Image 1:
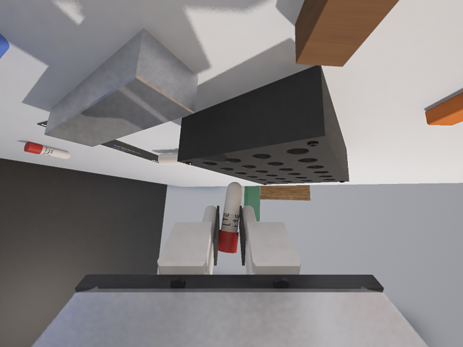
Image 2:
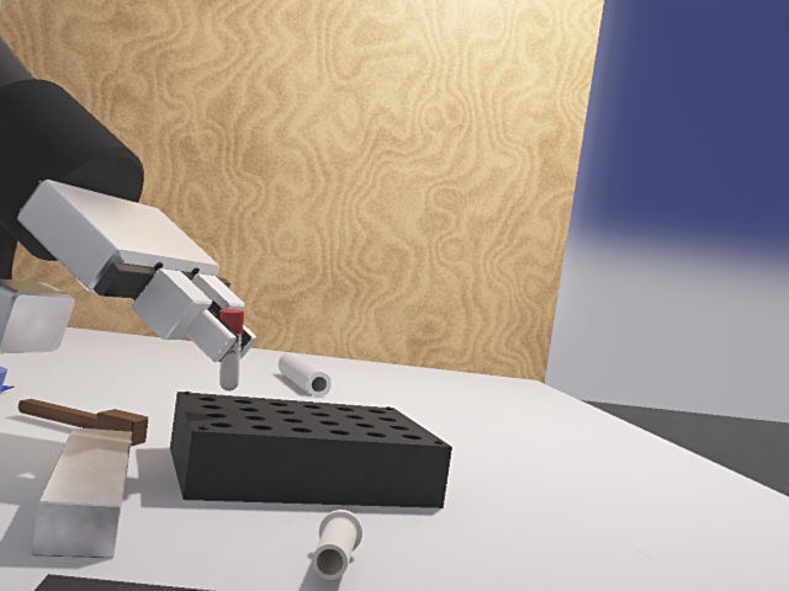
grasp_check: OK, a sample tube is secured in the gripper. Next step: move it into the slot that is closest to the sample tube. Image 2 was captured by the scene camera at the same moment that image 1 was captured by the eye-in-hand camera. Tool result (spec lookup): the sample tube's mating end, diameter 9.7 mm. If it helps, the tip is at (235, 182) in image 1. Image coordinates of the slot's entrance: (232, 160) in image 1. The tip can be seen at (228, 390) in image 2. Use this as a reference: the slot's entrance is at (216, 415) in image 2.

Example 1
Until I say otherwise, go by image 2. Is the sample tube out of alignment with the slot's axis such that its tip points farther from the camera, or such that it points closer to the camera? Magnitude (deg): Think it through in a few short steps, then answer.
If it were straight, the sample tube would be seen about 79° from end-on
It's seen about 76° from end-on
Its rear end leans 79 - 76 = 3° closer to the camera, so its tip points farther from the camera
Answer: 3° farther

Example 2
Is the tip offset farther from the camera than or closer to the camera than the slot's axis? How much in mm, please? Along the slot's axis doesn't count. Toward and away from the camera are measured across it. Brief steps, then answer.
Image 2: tip at (228, 390), slot at (216, 415)
Image 1: tip at (235, 182), slot at (232, 160)
Let g be the gap along the axis, d the offset away from image 2's camera, and s the offset to the right in image 2
s ≈ 4.6 mm
In image 2 it looks 12.6 mm out along the axis: 0.98 g + 0.22 d = 12.6
In image 1 it looks 2.4 mm across the axis (right is positive): 0.89 d + 0.46 s = 2.4
Solving: g = 12.8 mm, d = 0.3 mm
Answer: 0.3 mm farther

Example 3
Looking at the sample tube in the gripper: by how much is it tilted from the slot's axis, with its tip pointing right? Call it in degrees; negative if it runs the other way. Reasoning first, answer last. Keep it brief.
Tip at (228, 390)
30 mm back along its center line: (231, 331)
If it were straight, that would be at (236, 331)
The difference has a component of 5.4 px left
At about 2.06 px/mm, that's 5.4 / 2.06 = 2.6 mm
Its rear end leans asin(2.6 / 30) = 5° that way, so its tip points right
Answer: 5

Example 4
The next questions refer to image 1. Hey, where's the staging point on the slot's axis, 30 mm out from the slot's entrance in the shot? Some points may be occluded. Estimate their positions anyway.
(230, 209)

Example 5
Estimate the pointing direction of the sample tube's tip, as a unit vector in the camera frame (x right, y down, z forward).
[0.14, -0.96, 0.25]

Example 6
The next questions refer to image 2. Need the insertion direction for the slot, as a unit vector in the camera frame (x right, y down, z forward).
[-0.14, 0.99, 0.05]

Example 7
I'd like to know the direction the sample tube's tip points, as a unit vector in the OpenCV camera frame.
[-0.07, 0.99, 0.13]

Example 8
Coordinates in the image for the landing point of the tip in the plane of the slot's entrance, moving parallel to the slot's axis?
(225, 416)

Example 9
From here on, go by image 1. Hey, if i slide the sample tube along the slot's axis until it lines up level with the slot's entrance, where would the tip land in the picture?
(236, 162)

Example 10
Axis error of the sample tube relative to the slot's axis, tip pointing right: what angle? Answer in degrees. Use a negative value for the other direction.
5
